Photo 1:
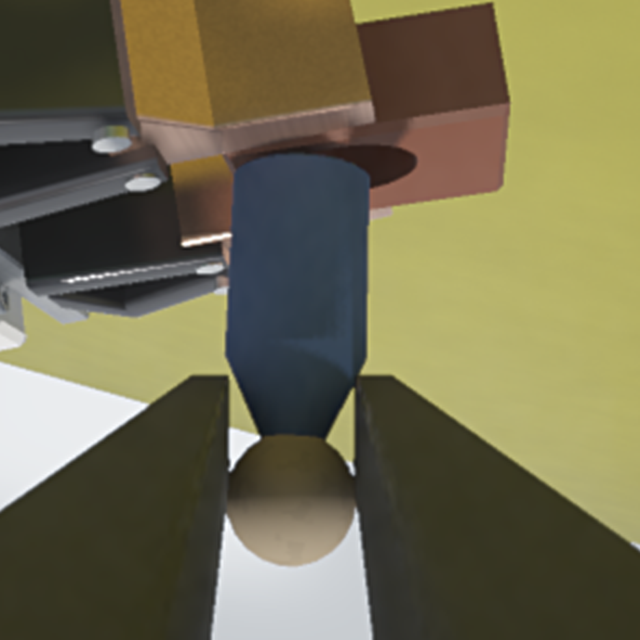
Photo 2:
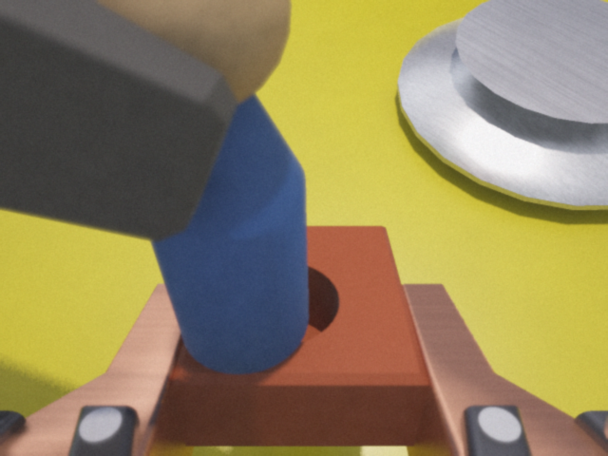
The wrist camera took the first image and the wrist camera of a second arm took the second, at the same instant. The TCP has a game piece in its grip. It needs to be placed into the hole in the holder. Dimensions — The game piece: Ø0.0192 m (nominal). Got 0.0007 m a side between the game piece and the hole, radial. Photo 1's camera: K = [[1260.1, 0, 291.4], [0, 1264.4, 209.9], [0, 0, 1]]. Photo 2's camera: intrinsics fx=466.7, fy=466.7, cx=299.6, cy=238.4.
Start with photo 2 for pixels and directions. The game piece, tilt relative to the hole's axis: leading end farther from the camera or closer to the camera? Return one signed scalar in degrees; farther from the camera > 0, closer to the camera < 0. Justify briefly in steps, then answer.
If it were straight, the game piece would be seen about 46° from end-on
It's seen about 38° from end-on
Its back end leans 46 - 38 = 8° closer to the camera, so its leading end points farther from the camera
Answer: 8
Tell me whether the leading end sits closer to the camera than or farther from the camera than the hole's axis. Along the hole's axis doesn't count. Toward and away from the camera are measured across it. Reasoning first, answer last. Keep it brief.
Photo 2: leading end at (245, 319), hole at (277, 299)
Photo 1: leading end at (301, 176), hole at (347, 170)
Let g be the gap along the axis, d the offset away from photo 2's camera, and s the offset to the right in photo 2
s ≈ -5.2 mm
In photo 2 it looks -2.9 mm out along the axis: 0.74 g + 0.67 d + 0.03 s = -2.9
In photo 1 it looks -6.4 mm across the axis (right is positive): 0.99 d + 0.16 s = -6.4
Solving: g = 1.4 mm, d = -5.6 mm
Answer: closer
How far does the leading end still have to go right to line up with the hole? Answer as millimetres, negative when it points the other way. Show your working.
Leading end at (245, 319), hole at (277, 299)
Gap along the axis ≈ 1.4 mm
Pushed straight in, it lands at (246, 326)
Its miss has a component of 32.8 px left
Scale that way ≈ 6.31 px/mm
Offset = 32.8 / 6.31 = 5.2 mm
Answer: 5.2
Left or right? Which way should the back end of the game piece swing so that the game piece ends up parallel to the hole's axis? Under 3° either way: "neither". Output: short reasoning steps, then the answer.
Leading end at (245, 319)
30 mm back along its center line: (216, 149)
If it were straight, that would be at (228, 132)
The difference has a component of 10.6 px left
At about 9.03 px/mm, that's 10.6 / 9.03 = 1.2 mm
Its back end leans asin(1.2 / 30) = 2° that way, so its leading end points right
Answer: neither
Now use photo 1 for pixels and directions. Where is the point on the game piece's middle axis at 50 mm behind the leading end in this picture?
(289, 545)
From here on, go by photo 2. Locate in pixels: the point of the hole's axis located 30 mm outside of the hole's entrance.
(270, 124)
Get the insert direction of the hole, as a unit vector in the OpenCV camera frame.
[0.00, 0.82, 0.57]
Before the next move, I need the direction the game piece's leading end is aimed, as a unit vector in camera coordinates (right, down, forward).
[0.02, 0.73, 0.68]
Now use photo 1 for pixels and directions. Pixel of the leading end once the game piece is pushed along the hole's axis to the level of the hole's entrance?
(300, 166)
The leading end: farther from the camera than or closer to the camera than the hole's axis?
closer
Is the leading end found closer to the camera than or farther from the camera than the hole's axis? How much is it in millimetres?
closer, 4.1 mm
